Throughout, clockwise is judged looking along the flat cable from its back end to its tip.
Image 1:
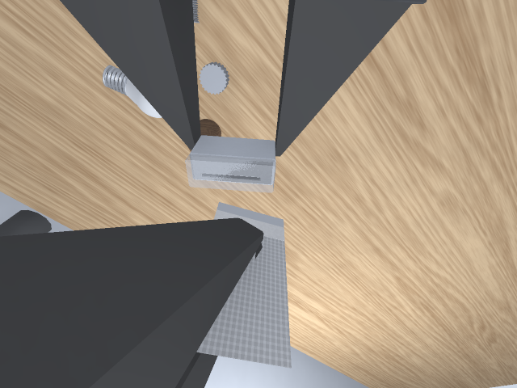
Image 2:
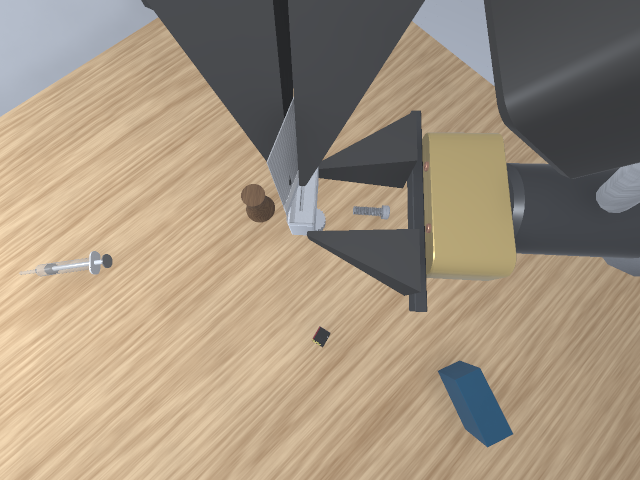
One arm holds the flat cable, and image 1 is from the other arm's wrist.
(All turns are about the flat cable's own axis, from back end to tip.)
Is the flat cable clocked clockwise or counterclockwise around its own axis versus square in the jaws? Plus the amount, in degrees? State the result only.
15 degrees clockwise
